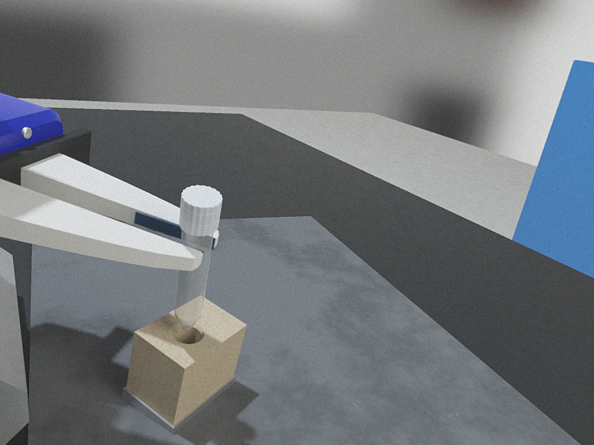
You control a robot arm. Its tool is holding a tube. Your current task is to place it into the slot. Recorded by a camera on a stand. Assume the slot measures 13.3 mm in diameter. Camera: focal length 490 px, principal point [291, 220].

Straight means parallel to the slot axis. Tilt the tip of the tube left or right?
Left
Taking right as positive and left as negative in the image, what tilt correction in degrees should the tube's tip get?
-3°
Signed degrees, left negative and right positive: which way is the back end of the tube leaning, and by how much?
-3°
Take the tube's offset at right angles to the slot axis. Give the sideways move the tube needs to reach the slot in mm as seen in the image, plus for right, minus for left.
+0.8 mm
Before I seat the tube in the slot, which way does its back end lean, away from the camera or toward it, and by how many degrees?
Toward the camera, by 9 degrees.
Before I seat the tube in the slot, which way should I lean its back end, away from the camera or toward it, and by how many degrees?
Away from the camera, by 9 degrees.
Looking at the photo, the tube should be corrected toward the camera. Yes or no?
No
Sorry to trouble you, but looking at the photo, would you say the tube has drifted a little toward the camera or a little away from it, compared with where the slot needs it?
toward
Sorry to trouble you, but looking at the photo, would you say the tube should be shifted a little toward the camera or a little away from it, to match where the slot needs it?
away
